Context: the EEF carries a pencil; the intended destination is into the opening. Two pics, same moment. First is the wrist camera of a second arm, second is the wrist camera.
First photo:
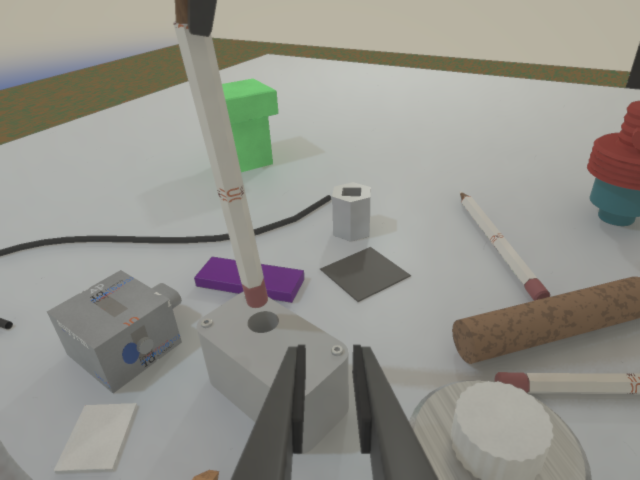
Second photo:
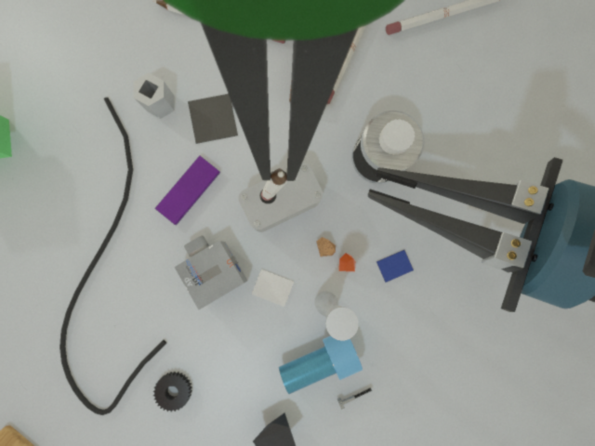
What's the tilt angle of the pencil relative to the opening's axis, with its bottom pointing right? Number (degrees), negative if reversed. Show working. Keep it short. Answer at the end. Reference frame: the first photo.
Bottom at [257, 301]
50 mm back along its center line: [235, 210]
If it were straight, that would be at [242, 200]
The difference has a component of 8.1 px left
At about 2.72 px/mm, that's 8.1 / 2.72 = 3.0 mm
Its top leans asin(3.0 / 50) = 3° that way, so its bottom points right
Answer: +3
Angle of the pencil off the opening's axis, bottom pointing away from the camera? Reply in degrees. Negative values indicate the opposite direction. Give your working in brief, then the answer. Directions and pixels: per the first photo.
If it were straight, the pencil would be seen about 50° from end-on
It's seen about 43° from end-on
Its top leans 50 - 43 = 7° closer to the camera, so its bottom points farther from the camera
Answer: +7
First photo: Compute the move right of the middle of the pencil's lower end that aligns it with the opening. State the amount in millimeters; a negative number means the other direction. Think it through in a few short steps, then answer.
Bottom at [257, 301], opening at [263, 321]
Gap along the axis ≈ 12.3 mm
Pushed straight in, it lands at [260, 322]
Its miss has a component of 2.4 px left
Scale that way ≈ 2.24 px/mm
Offset = 2.4 / 2.24 = 1.1 mm
Answer: +1.1
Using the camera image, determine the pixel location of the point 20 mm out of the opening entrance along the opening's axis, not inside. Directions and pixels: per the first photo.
[258, 287]
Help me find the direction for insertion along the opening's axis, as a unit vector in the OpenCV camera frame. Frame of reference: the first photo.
[0.04, 0.84, 0.55]
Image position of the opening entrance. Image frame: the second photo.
[268, 195]
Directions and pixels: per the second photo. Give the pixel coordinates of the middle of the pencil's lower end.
[267, 194]
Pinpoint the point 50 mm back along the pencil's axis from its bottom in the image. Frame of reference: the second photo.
[270, 189]
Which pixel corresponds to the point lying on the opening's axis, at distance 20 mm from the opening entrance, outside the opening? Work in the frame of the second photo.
[266, 191]
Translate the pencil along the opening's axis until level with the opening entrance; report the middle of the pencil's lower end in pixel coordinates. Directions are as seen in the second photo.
[267, 196]
